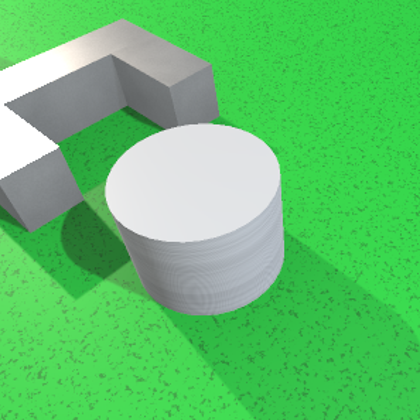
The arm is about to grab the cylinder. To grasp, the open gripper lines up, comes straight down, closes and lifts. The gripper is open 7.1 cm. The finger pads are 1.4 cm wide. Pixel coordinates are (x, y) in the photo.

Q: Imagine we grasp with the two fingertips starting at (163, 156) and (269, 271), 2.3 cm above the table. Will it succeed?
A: Yes
